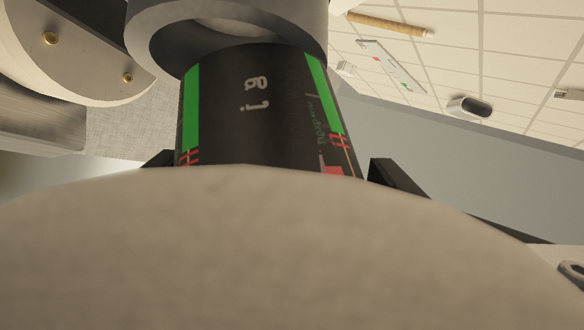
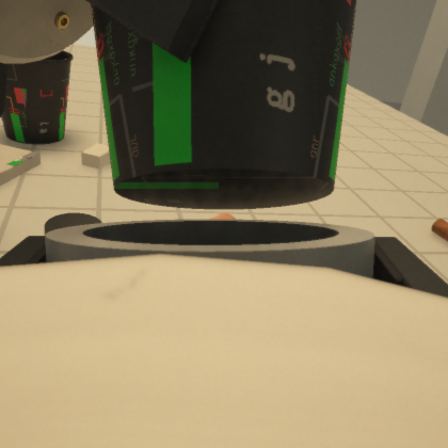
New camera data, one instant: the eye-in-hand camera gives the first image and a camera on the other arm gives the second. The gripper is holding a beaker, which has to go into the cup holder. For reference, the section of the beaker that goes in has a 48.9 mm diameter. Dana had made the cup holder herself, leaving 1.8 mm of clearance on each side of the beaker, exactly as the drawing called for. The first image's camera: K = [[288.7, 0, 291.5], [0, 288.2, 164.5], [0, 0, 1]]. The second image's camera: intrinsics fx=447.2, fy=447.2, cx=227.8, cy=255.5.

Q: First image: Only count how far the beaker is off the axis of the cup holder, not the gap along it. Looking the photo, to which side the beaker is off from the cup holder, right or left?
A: Right
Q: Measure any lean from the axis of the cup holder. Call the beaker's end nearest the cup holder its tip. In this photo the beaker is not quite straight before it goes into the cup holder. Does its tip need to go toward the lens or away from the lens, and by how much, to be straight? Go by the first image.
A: Toward the lens, 6°
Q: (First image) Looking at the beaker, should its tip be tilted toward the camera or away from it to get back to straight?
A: toward
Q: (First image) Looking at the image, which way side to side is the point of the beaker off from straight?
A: Left
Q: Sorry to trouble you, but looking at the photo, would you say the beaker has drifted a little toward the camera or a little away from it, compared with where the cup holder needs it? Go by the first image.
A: toward
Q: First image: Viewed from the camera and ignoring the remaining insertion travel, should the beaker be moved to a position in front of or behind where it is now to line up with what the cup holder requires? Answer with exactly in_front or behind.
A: behind
